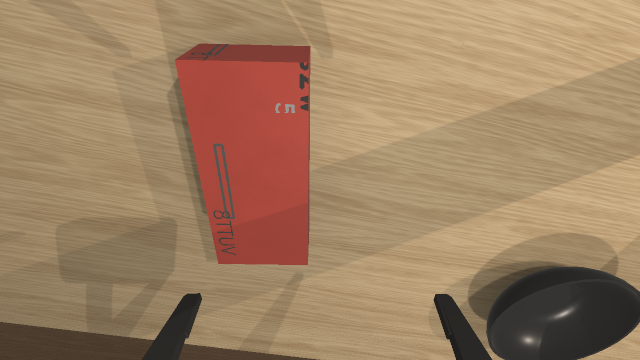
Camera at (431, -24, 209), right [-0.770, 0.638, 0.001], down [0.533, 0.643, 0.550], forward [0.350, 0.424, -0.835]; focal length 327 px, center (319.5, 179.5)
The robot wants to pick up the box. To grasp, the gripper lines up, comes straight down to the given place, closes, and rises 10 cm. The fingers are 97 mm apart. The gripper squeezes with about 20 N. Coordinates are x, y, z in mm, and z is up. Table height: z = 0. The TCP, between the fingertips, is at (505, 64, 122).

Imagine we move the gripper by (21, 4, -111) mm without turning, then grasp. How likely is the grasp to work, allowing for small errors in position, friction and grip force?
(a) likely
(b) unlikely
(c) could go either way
b

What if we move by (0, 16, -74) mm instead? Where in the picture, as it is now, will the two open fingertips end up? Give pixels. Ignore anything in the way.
(256, 208) and (411, 208)

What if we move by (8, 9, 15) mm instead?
(196, 346) and (439, 346)
